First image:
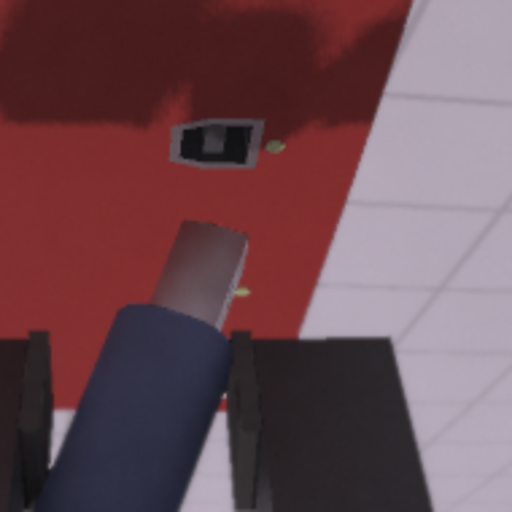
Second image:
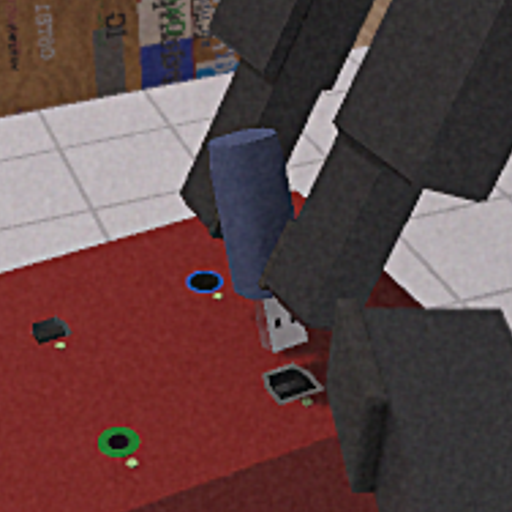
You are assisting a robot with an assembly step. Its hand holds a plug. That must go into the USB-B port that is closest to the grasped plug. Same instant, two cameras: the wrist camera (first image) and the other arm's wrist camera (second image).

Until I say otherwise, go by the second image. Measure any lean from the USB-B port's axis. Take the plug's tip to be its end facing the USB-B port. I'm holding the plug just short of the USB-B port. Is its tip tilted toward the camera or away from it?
Toward the camera.

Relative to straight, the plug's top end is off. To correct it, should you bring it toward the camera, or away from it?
toward

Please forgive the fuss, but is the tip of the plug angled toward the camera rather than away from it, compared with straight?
Yes

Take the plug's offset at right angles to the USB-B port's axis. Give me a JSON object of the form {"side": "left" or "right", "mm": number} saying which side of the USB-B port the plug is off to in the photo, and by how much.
{"side": "left", "mm": 2}

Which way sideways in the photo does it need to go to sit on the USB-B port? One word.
right

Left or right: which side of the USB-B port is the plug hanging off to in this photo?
left

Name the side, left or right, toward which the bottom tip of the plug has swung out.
right

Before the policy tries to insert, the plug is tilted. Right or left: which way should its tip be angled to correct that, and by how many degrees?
Left, 11 degrees

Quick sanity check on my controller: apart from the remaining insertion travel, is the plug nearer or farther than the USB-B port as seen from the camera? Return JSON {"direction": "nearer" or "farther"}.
{"direction": "nearer"}
